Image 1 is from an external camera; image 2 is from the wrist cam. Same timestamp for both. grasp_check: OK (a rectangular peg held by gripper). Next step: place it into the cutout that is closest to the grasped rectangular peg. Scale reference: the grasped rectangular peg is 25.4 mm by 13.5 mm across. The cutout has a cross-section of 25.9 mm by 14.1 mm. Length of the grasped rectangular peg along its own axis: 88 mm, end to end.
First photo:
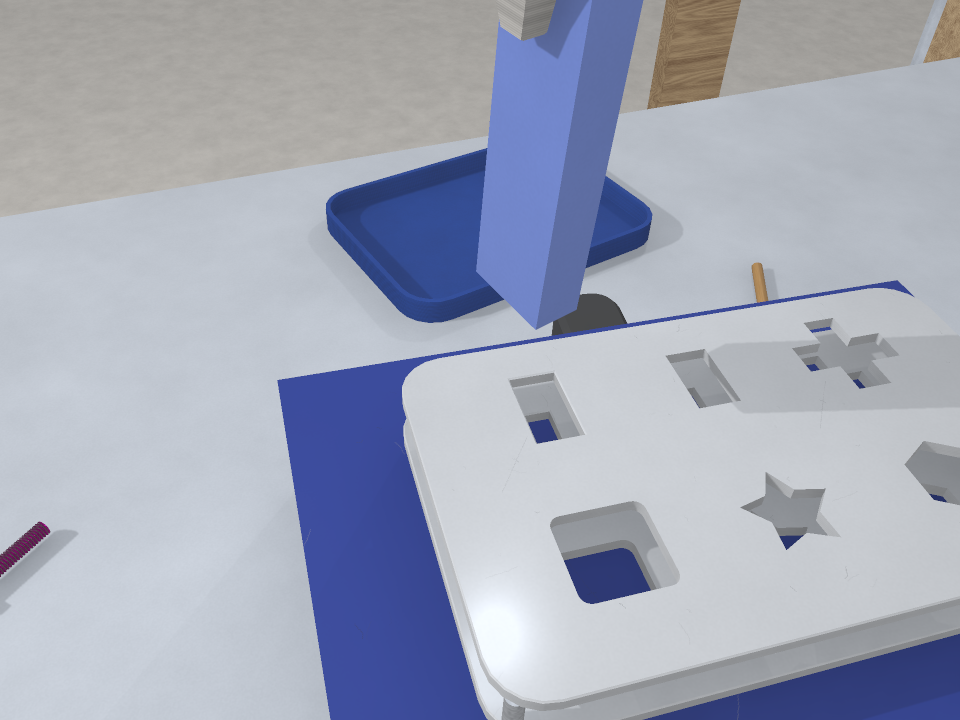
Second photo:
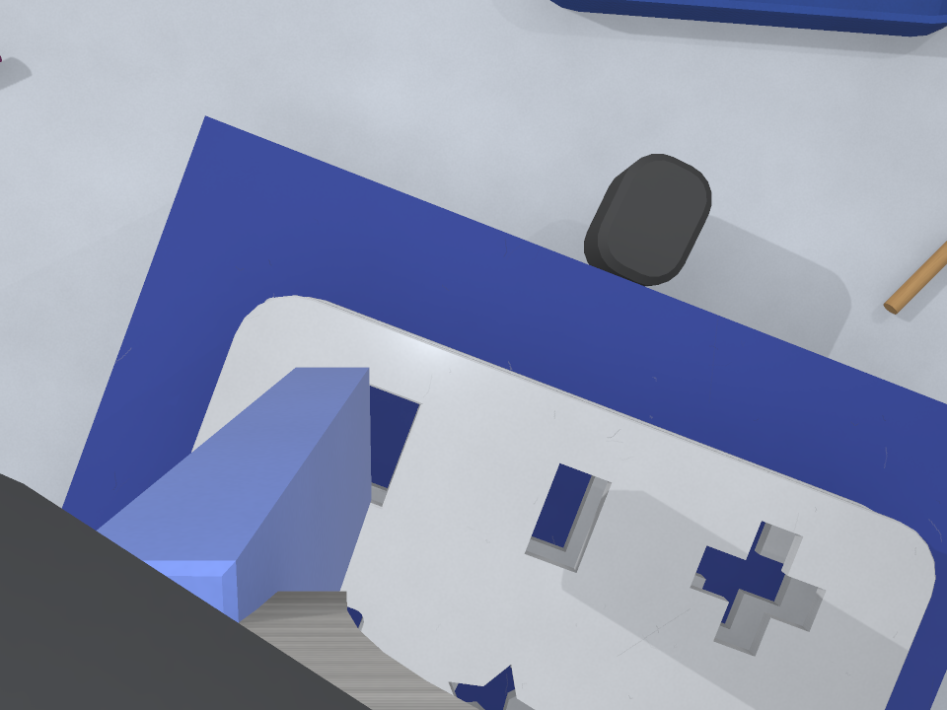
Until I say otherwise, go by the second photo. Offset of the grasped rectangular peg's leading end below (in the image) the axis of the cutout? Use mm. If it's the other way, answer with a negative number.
-9

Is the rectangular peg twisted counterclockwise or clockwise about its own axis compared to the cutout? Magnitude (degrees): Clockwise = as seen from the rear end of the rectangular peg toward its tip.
counterclockwise, 21°

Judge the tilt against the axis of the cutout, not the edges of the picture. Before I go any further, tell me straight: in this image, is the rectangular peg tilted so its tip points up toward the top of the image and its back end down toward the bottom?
Yes

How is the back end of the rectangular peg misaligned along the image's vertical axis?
Tilted down

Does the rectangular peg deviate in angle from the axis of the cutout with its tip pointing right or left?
right

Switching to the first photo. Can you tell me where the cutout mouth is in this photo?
(546, 405)

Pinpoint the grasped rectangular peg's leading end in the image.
(525, 292)

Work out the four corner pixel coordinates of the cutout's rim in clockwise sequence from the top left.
(509, 379), (554, 371), (585, 433), (537, 442)

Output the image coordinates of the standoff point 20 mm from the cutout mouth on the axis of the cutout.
(552, 353)

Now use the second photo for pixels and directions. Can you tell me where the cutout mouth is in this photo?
(373, 445)

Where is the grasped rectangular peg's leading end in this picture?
(335, 433)

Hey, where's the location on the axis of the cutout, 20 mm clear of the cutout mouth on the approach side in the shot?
(365, 461)

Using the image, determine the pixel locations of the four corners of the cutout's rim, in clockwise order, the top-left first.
(364, 383), (420, 404), (381, 507), (325, 486)

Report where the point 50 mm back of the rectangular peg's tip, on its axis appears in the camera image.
(270, 534)

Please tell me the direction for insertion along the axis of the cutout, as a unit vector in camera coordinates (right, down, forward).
[-0.03, -0.05, 1.00]

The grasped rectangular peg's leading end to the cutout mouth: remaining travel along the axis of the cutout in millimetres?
37 mm

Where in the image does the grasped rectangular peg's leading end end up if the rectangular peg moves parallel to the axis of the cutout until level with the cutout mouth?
(356, 409)

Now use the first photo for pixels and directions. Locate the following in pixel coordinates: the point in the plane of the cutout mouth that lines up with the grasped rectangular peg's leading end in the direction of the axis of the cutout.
(516, 393)

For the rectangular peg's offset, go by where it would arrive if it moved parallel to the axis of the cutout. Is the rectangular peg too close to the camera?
No.
